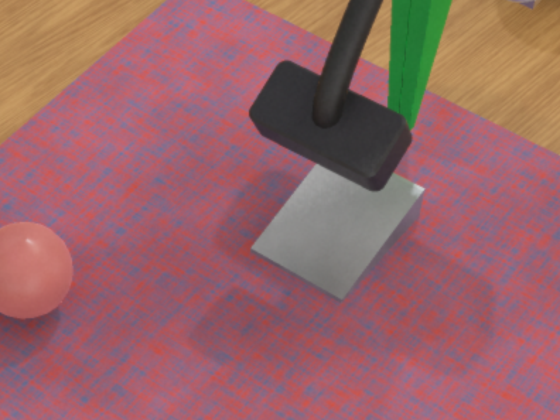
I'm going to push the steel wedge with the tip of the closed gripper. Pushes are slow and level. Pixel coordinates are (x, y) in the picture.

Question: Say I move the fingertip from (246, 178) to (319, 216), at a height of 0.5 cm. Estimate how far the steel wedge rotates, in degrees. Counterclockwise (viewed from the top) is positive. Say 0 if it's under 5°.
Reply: 8
